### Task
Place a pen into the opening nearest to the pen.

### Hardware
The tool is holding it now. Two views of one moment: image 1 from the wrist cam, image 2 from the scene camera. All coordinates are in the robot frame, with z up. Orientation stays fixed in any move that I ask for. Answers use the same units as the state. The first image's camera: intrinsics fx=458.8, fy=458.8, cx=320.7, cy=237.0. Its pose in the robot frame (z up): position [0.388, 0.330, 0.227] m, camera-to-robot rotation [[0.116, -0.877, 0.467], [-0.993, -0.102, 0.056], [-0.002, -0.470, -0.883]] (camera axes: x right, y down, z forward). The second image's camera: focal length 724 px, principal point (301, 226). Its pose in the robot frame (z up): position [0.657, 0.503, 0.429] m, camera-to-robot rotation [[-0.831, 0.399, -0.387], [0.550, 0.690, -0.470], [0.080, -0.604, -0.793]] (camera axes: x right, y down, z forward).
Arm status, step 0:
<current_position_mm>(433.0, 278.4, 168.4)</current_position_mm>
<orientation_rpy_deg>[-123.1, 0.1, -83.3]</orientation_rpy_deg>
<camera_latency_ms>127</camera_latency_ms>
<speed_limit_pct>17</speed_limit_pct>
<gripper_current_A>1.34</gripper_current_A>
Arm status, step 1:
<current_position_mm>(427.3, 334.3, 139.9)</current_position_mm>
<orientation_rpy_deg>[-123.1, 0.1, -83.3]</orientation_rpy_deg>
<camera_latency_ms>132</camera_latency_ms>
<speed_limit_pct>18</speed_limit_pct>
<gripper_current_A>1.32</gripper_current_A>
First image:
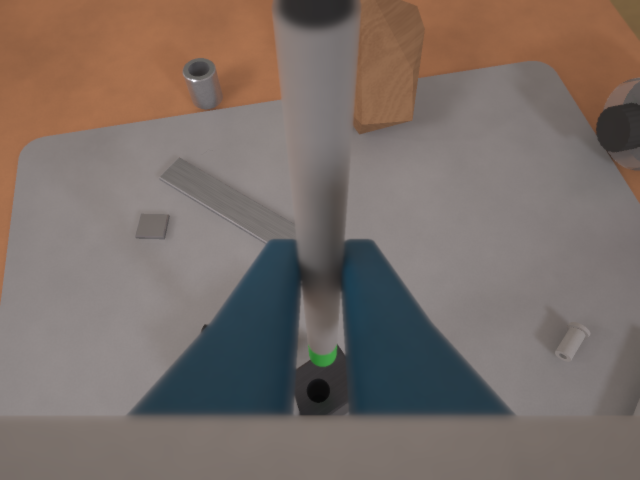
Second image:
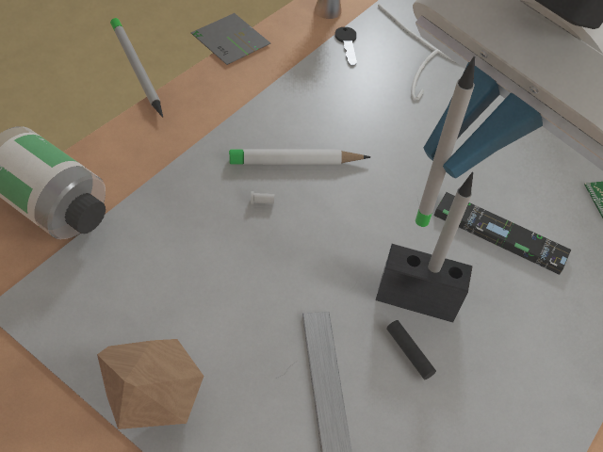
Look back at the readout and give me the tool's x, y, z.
(427.3, 334.3, 139.9)
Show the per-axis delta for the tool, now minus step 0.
(-5.7, 55.9, -28.5)
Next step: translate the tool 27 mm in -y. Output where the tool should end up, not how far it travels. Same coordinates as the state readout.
(427.3, 307.3, 139.9)
